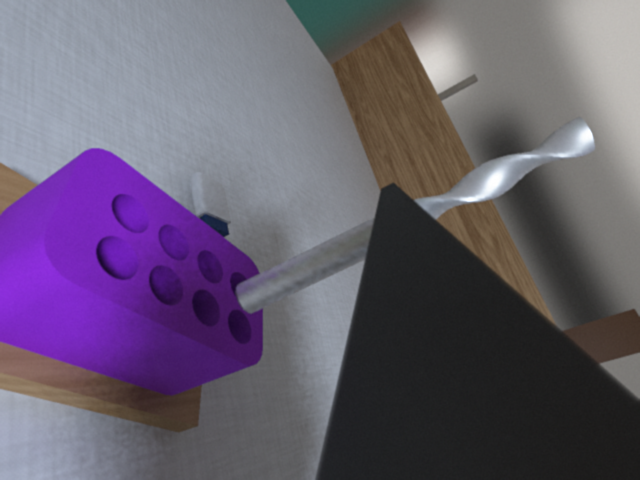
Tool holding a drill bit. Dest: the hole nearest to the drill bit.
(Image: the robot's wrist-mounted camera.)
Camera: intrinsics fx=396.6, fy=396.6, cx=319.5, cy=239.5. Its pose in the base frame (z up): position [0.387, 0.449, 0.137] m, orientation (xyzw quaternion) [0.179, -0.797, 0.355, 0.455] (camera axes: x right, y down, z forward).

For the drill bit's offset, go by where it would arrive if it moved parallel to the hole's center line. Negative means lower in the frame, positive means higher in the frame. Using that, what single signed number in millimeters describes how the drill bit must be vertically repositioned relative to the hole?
+2.6 mm

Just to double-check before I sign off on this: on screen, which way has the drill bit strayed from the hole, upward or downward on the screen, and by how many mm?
Downward, 2.6 mm

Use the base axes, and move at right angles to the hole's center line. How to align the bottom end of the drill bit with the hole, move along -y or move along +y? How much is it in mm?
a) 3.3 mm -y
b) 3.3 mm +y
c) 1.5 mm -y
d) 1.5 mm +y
c

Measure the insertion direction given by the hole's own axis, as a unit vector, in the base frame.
[0.00, 0.00, -1.00]

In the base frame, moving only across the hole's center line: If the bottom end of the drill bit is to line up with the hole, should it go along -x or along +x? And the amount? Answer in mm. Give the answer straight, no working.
2.2 mm +x

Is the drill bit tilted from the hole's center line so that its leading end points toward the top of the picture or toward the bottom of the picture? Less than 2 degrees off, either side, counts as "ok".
ok

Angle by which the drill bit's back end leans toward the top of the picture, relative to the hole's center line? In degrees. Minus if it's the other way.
1

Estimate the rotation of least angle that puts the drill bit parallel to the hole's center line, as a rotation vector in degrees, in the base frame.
[-8, 5, 0]

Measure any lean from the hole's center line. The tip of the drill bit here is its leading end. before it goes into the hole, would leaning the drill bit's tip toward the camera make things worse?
yes

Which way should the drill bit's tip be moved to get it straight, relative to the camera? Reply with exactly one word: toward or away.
away

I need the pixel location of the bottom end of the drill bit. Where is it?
(242,299)

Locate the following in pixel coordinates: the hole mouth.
(206,307)

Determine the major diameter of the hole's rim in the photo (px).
39

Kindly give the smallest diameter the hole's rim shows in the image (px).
25

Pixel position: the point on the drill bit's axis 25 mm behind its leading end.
(309,267)

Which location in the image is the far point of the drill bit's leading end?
(247,297)

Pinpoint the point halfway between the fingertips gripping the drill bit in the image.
(400,209)

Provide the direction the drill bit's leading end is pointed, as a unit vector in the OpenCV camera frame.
[-0.88, 0.44, 0.18]

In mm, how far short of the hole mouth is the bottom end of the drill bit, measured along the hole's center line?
14.1 mm

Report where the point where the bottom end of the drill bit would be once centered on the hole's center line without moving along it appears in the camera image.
(239,292)

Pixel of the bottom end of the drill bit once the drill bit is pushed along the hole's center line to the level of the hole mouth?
(210,314)
